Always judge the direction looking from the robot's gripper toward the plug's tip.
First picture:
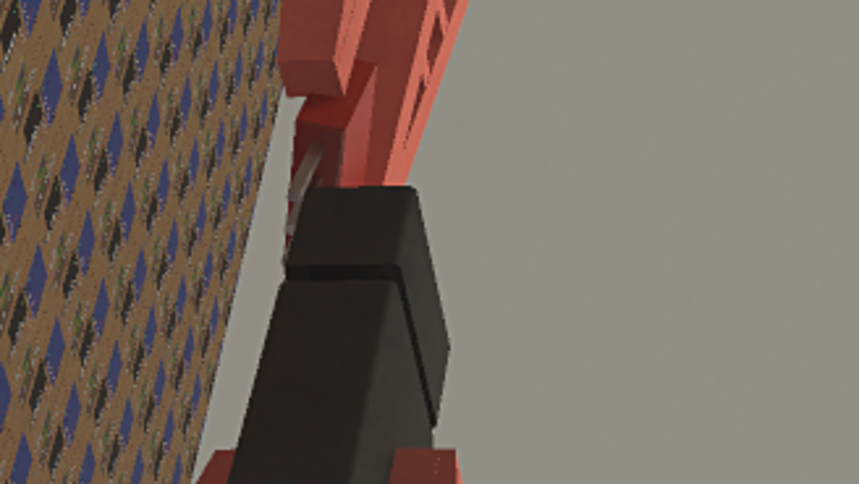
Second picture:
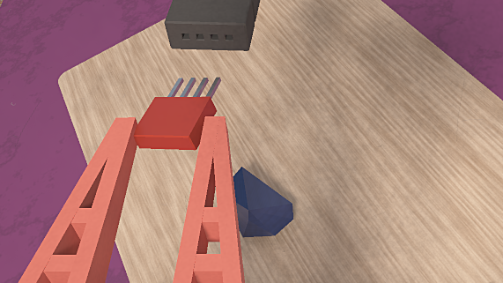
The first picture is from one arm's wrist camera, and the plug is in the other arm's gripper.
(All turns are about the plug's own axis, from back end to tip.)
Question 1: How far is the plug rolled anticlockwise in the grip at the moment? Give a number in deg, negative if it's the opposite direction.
13
